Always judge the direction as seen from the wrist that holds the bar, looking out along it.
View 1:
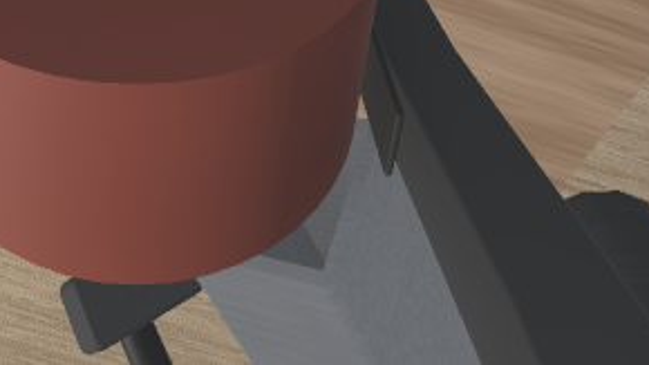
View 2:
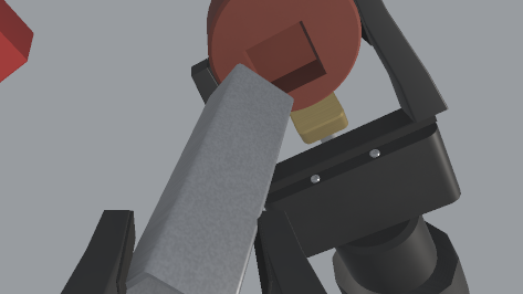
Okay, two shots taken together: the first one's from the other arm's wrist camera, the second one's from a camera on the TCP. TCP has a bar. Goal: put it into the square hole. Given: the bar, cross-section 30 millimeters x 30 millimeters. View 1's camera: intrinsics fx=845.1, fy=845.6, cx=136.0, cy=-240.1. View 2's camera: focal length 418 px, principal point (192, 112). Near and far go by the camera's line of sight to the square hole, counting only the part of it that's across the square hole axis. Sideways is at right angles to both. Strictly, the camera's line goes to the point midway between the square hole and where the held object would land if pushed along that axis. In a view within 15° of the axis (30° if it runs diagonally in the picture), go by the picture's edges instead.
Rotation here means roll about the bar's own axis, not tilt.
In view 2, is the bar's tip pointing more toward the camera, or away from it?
away

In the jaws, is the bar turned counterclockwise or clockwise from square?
clockwise

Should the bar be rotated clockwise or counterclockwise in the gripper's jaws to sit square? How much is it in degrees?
counterclockwise, 27.1°
